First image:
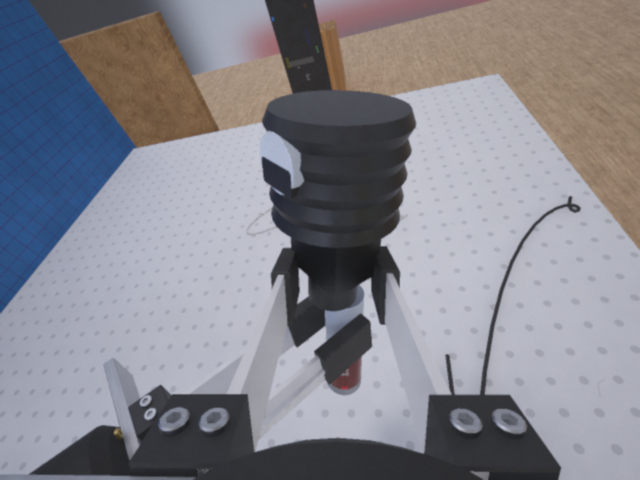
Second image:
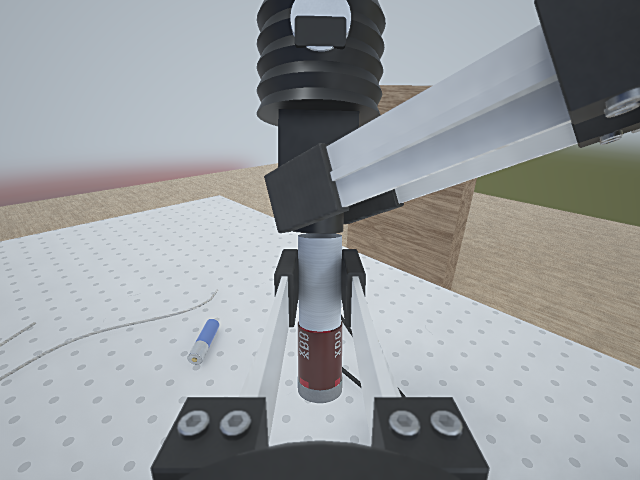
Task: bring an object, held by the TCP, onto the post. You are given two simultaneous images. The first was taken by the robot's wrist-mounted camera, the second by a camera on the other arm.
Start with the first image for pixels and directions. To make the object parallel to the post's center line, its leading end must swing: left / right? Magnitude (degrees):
Right, 3 deg
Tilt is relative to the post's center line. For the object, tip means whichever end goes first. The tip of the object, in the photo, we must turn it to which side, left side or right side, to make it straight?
right
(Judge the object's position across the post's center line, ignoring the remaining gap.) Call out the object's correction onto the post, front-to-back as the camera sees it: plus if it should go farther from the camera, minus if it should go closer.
+3 mm
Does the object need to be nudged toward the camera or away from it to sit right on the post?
Away from it
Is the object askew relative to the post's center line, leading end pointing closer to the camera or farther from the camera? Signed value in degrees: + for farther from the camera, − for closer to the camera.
0
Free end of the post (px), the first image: (344, 293)
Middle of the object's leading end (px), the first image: (332, 293)
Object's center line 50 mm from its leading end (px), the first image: (335, 214)
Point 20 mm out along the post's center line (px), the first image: (344, 266)
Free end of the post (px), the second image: (319, 235)
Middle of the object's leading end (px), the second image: (316, 230)
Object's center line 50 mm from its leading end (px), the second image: (318, 124)
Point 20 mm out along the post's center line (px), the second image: (319, 195)
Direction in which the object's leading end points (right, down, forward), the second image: [-0.03, 0.99, 0.12]
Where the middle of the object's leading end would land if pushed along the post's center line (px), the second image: (316, 237)
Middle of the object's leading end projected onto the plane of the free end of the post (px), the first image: (332, 297)
